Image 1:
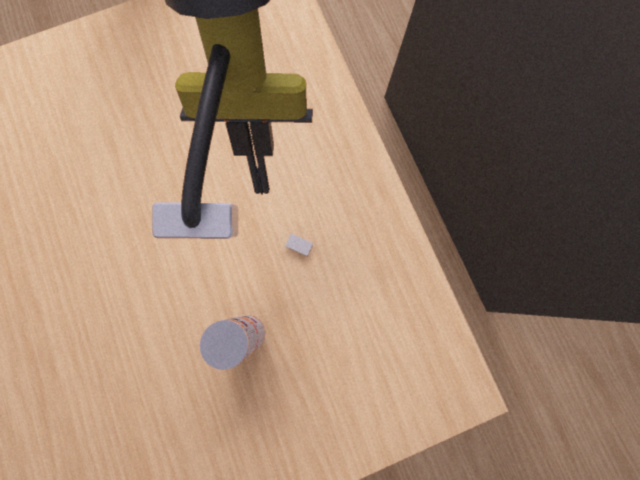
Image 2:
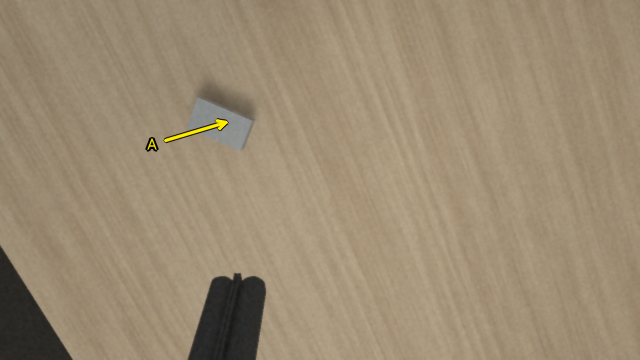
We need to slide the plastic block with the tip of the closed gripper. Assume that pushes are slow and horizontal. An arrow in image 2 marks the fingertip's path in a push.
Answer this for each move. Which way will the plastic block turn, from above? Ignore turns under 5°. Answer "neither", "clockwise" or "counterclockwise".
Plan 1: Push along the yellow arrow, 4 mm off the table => clockwise
